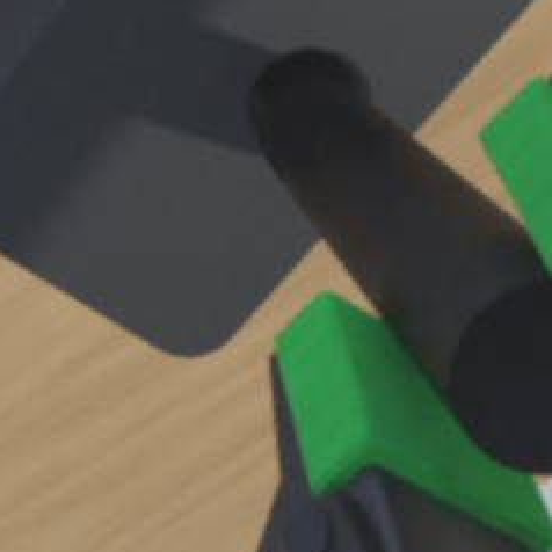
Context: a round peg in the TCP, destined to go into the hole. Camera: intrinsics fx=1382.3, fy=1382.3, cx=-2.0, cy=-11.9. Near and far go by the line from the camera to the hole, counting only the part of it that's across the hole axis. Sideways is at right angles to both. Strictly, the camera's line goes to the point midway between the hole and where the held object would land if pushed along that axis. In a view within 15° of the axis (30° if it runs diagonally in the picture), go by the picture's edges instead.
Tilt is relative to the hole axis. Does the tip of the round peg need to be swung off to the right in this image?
Yes.

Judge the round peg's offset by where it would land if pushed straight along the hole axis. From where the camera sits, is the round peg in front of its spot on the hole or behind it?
in front

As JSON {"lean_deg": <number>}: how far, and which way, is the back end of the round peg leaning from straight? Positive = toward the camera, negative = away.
{"lean_deg": 13}
